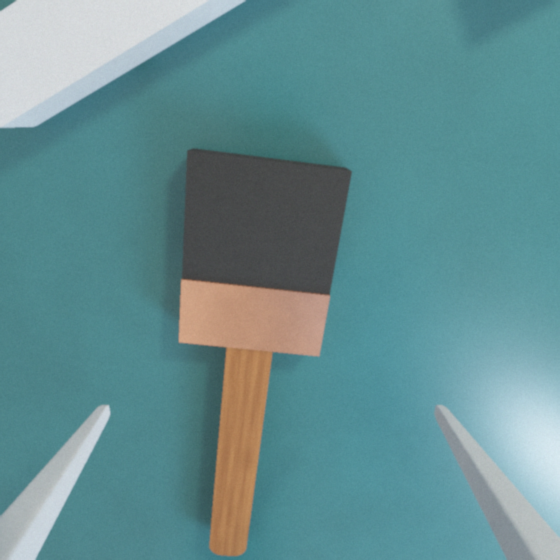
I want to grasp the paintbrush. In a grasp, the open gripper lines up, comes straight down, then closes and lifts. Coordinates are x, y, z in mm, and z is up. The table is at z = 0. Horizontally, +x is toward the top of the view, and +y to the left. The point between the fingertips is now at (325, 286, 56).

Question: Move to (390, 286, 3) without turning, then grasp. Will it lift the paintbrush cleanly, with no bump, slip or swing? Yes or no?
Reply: No

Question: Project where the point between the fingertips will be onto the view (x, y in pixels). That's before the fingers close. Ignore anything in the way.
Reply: (273, 159)

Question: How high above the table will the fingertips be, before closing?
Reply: 3 mm

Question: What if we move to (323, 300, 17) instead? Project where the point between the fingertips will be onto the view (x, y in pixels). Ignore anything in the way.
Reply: (237, 347)

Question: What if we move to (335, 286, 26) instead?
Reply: (273, 330)
